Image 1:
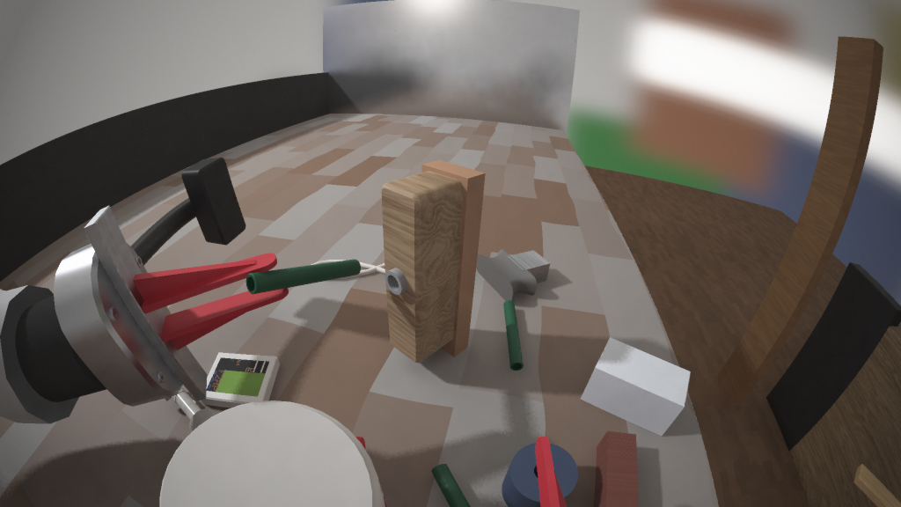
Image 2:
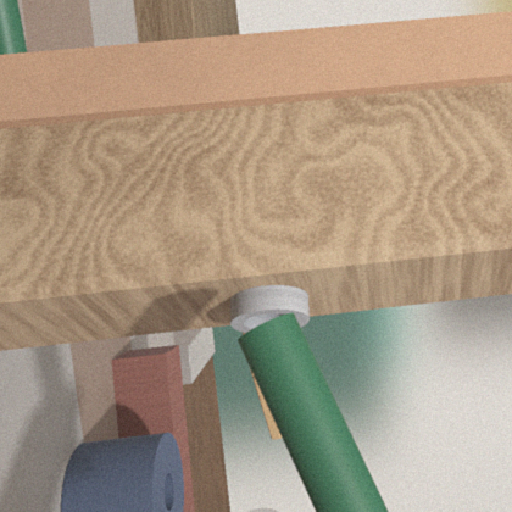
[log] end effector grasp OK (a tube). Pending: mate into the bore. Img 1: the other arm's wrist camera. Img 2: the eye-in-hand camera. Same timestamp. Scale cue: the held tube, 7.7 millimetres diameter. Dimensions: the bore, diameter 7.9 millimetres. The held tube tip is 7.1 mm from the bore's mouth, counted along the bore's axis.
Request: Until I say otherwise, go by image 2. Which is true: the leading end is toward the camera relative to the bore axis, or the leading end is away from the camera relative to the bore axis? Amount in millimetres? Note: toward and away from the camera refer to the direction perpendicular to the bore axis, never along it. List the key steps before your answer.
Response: Image 2: leading end at (266, 327), bore at (270, 322)
Image 1: leading end at (354, 267), bore at (393, 283)
Let g be the gap along the axis, d the offset away from image 2's camera, and s the offset to the right in image 2
s ≈ -0.6 mm
In image 2 it looks 0.6 mm out along the axis: 0.95 g + 0.31 d = 0.6
In image 1 it looks -15.1 mm across the axis (down is positive): 0.77 d - 0.63 s = -15.1
Solving: g = 7.2 mm, d = -20.1 mm
Answer: Toward, 20.1 mm
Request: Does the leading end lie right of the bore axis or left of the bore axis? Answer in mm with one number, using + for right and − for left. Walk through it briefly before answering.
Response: Leading end at (266, 327), bore at (270, 322)
Gap along the axis ≈ 7.1 mm
Pushed straight in, it lands at (264, 274)
Its miss has a component of 4.4 px left
Scale that way ≈ 7.25 px/mm
Offset = 4.4 / 7.25 = 0.6 mm
Answer: -0.6
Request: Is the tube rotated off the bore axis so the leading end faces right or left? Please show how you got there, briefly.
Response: Leading end at (266, 327)
20 mm back along its center line: (335, 475)
If it were straight, that would be at (270, 494)
The difference has a component of 66.1 px right
At about 8.6 px/mm, that's 66.1 / 8.6 = 7.7 mm
Its back end leans asin(7.7 / 20) = 23° that way, so its leading end points left
Answer: Left
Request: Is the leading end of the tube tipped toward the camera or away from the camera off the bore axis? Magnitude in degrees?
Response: Toward, 8°
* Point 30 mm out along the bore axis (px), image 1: (338, 311)
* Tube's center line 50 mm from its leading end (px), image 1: (268, 281)
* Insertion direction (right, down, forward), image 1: [0.67, -0.35, 0.66]
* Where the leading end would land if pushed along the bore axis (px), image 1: (366, 261)
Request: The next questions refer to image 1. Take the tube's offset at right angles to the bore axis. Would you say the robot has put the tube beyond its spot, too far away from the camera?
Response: Yes
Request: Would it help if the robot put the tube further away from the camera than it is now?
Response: No
